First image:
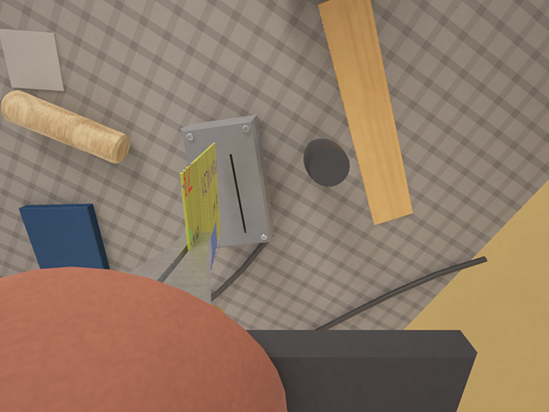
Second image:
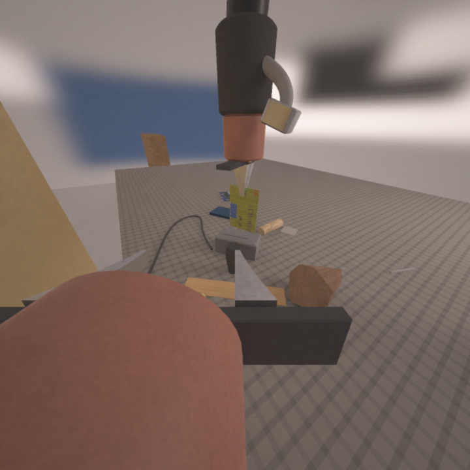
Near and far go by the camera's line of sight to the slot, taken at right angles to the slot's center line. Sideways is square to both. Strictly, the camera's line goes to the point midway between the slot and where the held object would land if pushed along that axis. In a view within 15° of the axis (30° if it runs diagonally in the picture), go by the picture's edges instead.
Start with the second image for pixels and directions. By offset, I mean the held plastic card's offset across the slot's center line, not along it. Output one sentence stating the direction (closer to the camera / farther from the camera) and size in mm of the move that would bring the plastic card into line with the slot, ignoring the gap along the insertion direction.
Move it 5.8 mm closer to the camera.
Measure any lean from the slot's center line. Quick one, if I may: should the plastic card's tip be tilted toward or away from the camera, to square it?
Toward
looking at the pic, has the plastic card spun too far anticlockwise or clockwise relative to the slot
clockwise
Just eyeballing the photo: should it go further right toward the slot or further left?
It should go further left.
